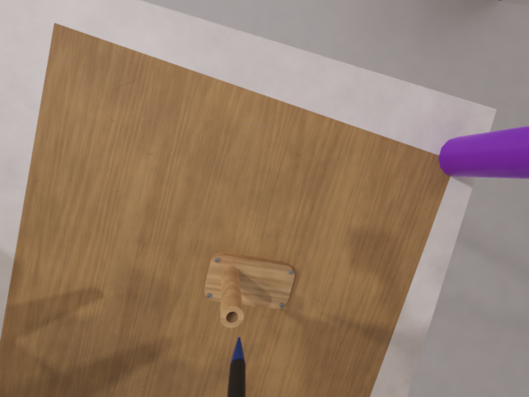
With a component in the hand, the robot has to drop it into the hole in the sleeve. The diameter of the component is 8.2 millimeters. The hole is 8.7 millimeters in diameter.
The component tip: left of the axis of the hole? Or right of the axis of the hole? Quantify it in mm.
Right, 4 mm

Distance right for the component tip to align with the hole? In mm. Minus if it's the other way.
-4

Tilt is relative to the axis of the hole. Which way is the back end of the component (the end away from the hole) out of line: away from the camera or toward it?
Toward it

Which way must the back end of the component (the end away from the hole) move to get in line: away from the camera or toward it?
Away from the camera

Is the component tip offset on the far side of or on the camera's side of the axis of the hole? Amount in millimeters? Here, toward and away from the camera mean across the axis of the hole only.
Far side, 2 mm

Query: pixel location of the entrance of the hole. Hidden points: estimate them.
[232, 317]

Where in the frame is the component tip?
[239, 338]

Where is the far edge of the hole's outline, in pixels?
[232, 322]

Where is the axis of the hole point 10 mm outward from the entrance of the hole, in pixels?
[232, 326]

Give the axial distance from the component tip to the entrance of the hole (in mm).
20 mm

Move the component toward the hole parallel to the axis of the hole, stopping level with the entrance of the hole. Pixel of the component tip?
[237, 318]

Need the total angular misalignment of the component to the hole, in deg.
12.0°
